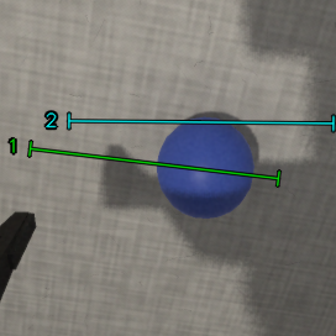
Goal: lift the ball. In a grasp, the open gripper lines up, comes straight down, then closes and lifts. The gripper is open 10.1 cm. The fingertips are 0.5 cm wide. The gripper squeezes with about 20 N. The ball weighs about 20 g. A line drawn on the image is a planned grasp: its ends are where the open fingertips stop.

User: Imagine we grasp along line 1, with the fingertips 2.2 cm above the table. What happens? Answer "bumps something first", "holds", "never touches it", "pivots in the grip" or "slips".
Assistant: holds
